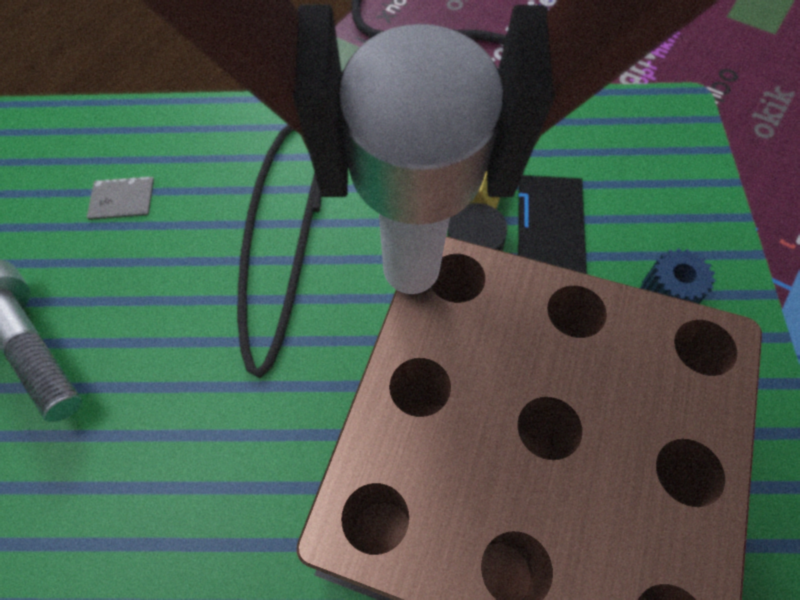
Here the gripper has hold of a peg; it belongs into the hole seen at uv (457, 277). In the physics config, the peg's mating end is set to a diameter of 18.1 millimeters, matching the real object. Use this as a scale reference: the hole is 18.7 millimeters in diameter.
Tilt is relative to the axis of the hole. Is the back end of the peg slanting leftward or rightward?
It slants rightward.
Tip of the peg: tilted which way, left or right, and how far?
2.4° to the left
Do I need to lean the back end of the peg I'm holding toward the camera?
No.
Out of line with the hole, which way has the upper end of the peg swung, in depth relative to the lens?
Toward the lens
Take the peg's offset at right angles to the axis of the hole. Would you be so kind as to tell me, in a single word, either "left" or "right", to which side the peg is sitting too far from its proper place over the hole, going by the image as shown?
left
